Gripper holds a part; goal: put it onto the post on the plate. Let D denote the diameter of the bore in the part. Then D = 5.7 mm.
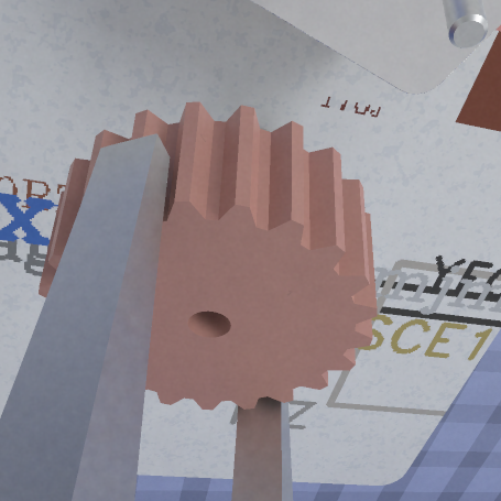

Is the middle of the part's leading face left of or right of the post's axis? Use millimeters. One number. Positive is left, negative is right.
37

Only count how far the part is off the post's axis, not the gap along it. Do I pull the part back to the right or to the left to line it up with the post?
right

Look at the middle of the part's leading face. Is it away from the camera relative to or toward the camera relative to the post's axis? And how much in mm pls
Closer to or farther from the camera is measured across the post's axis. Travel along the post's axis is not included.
away, 13 mm

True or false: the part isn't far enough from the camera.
False

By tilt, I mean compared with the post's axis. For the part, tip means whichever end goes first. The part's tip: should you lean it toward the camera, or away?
toward

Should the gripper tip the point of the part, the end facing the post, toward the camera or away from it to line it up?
Toward the camera

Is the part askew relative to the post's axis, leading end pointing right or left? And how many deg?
right, 0.8°

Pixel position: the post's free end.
[468, 34]

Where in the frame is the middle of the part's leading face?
[216, 231]

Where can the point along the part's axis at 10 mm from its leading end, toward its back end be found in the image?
[212, 285]

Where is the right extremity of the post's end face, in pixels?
[484, 32]

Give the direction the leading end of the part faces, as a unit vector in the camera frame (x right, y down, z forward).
[0.02, -0.84, 0.54]

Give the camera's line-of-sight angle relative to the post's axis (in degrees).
38.2°

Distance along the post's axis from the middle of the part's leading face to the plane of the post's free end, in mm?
20 mm

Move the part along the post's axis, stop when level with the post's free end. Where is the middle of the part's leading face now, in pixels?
[220, 135]
